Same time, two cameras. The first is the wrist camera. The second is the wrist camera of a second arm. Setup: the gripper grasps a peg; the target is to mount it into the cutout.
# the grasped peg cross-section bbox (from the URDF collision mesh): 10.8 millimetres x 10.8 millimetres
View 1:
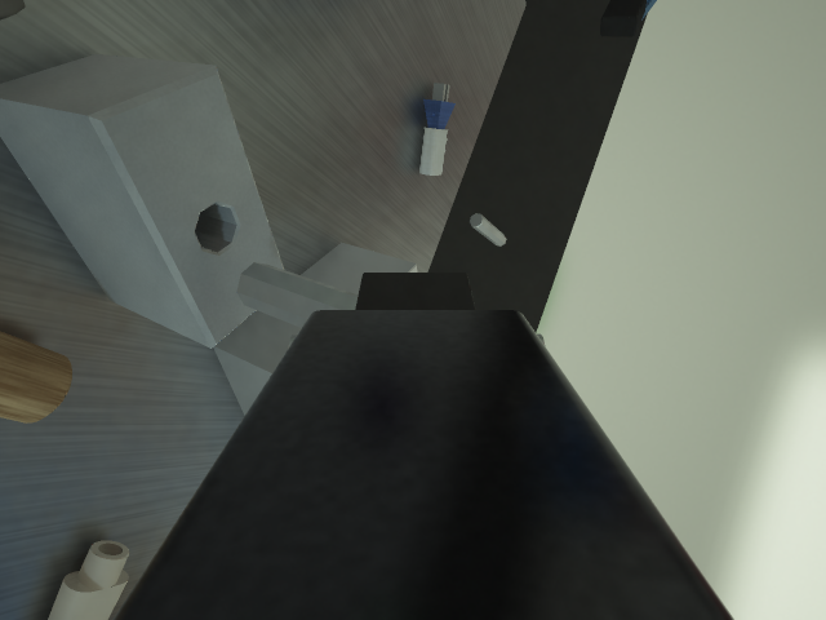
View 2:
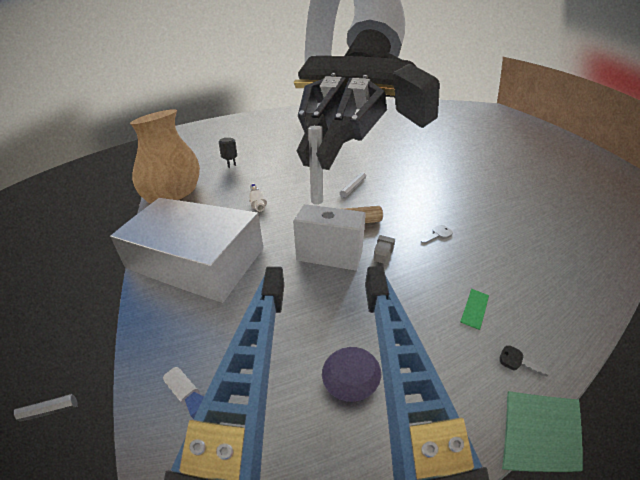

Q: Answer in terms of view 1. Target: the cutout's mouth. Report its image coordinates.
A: x=218, y=228

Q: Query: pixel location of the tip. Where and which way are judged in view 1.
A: x=254, y=283

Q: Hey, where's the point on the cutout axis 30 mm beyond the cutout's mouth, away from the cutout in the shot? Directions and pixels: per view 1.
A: x=311, y=257

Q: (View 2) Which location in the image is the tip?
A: x=317, y=201

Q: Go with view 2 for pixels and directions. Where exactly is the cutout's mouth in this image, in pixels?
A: x=328, y=214

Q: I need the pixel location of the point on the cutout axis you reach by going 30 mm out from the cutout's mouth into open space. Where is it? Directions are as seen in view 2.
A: x=328, y=185

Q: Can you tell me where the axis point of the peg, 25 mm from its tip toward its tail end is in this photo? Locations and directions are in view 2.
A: x=316, y=177

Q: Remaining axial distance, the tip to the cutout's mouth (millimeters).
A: 10.6 mm

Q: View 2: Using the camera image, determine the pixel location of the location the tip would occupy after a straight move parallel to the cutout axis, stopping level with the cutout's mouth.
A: x=317, y=211

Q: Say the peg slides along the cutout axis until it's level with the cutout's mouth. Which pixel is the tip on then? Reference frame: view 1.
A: x=225, y=273

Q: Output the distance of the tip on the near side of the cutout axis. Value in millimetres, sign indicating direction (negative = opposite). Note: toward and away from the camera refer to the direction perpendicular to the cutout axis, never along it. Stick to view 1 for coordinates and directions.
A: -6.5

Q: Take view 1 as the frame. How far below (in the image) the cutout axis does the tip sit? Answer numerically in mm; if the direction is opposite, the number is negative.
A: 10.1

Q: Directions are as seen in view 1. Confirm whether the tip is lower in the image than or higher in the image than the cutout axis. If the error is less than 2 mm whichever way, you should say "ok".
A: Lower

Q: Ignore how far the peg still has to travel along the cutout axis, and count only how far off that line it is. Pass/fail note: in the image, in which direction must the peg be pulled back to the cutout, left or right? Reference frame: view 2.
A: Right
